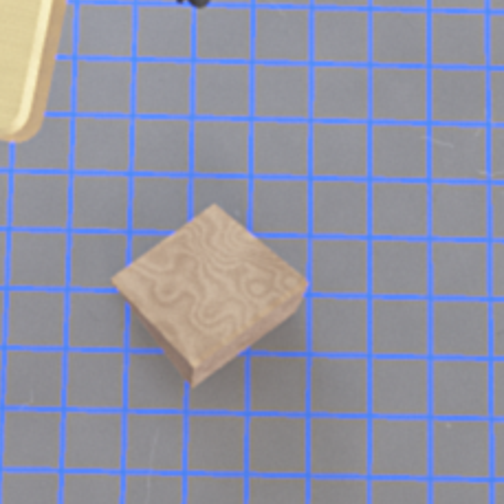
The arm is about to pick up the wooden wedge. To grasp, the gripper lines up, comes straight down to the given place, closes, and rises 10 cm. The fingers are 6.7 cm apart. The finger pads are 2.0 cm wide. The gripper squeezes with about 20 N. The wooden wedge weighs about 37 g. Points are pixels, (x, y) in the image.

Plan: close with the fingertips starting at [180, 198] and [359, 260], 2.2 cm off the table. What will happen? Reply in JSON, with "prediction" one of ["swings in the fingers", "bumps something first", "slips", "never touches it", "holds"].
{"prediction": "slips"}
